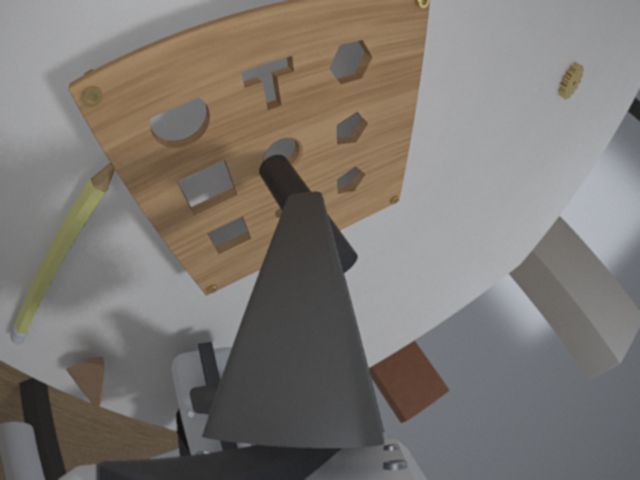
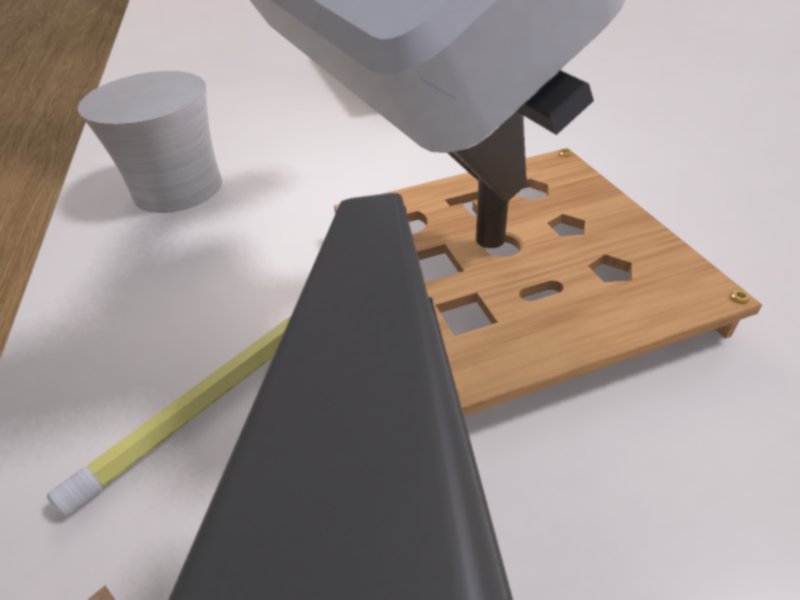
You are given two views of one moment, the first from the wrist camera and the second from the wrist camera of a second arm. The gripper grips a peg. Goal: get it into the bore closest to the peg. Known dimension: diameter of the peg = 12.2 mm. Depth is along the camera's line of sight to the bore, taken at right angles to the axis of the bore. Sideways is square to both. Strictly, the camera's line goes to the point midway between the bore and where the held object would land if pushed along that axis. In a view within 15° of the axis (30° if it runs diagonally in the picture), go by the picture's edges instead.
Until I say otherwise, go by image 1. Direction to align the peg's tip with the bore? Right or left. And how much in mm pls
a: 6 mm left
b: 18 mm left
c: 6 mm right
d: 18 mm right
c
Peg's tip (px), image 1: (273, 167)
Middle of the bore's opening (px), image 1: (283, 156)
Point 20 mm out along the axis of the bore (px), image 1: (306, 187)
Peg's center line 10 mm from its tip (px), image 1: (284, 183)
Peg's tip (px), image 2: (490, 239)
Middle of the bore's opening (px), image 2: (502, 243)
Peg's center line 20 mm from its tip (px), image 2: (493, 198)
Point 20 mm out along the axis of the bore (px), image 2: (506, 203)
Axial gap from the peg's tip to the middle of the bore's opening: 4 mm
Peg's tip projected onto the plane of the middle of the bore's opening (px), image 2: (489, 247)
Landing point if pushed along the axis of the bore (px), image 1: (269, 161)
